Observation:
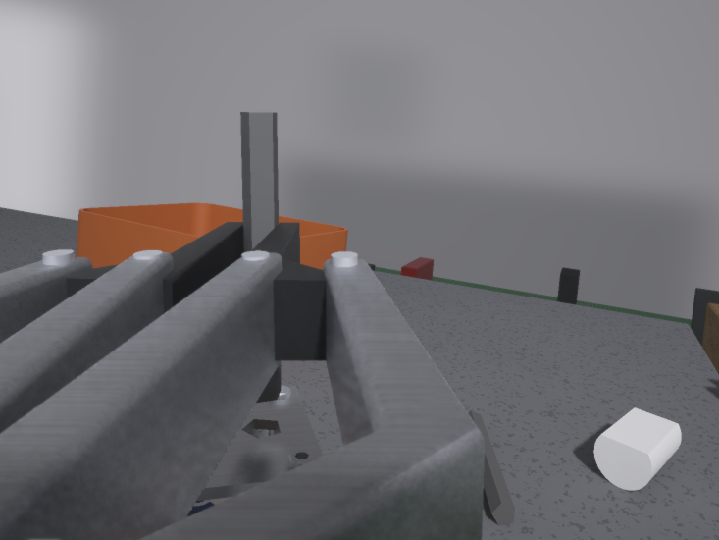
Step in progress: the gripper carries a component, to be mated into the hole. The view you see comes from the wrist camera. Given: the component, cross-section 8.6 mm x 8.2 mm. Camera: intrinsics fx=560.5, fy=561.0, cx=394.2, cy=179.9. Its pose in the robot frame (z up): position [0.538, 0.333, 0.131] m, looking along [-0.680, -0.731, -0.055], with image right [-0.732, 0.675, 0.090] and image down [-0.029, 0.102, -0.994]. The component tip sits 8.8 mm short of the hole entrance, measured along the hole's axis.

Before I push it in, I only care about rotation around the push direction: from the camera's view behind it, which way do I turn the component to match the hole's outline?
Counterclockwise

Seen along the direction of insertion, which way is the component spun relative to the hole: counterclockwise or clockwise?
It's spun clockwise.

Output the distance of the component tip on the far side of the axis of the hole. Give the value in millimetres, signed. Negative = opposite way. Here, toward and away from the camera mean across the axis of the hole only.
0

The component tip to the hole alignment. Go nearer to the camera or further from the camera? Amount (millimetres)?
0 mm

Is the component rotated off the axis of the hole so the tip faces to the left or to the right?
Right

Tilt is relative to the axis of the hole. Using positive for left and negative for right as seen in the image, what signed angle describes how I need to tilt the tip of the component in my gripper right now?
5°

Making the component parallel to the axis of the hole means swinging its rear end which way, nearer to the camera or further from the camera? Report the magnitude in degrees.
Further, 3°

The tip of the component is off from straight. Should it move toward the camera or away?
toward

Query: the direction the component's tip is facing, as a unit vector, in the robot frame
[-0.10, 0.01, -0.99]

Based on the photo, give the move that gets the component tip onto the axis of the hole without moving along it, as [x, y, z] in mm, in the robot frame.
[-0.1, 0.0, 0.0]

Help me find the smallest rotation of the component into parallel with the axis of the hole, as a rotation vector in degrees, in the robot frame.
[0, -6, 0]
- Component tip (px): (264, 394)
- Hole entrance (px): (262, 428)
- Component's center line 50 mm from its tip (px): (261, 199)
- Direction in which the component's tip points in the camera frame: [-0.01, 0.99, 0.12]
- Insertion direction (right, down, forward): [-0.09, 0.99, 0.06]
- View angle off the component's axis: 63°
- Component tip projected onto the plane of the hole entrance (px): (262, 428)
